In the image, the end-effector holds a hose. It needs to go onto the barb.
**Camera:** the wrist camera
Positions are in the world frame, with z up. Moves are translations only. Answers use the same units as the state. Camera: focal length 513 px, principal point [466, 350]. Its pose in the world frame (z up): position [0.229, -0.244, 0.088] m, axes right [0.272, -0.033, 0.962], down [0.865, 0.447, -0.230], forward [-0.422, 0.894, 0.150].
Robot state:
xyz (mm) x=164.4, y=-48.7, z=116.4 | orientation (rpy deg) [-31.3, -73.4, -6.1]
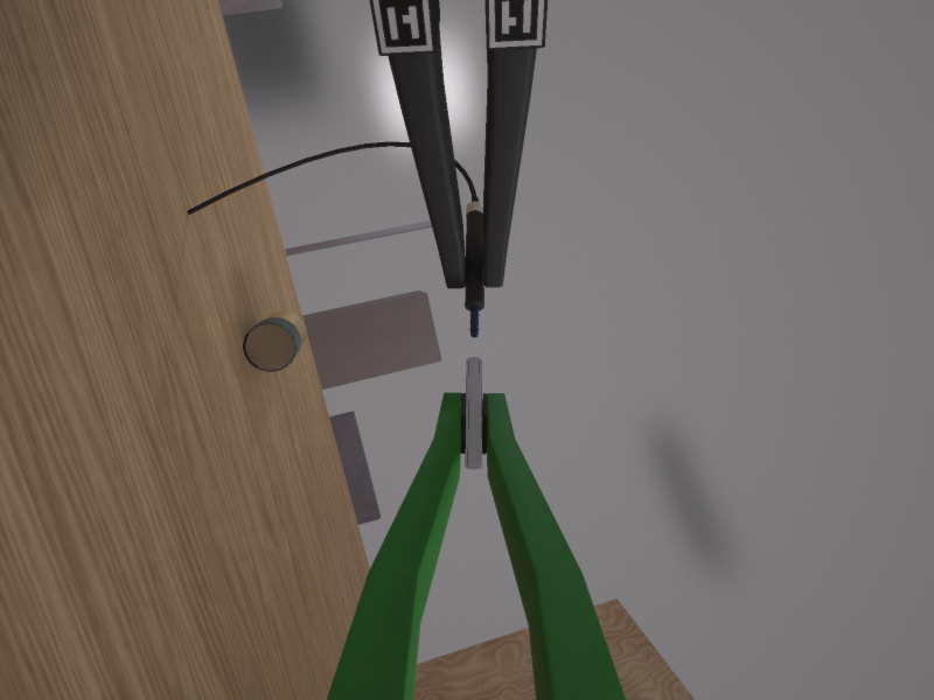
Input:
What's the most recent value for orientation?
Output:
[-31.3, -73.4, -6.1]
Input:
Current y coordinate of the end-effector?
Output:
-48.7
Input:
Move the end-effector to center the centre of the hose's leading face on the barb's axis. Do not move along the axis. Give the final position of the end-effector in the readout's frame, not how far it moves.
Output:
x=164.5, y=-47.7, z=116.4
